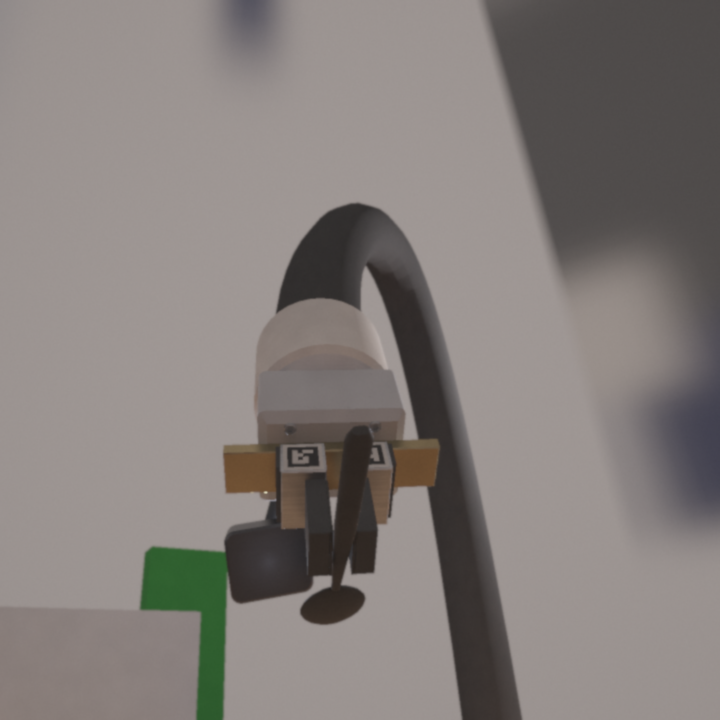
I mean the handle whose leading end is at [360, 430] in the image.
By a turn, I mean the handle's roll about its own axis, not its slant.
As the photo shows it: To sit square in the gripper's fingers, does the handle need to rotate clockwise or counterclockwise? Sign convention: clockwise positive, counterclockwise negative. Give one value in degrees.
5.6
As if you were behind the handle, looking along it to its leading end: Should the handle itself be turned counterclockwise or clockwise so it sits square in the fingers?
Counterclockwise
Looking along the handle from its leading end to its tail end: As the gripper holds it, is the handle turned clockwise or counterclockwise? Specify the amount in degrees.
Counterclockwise, 5.6°
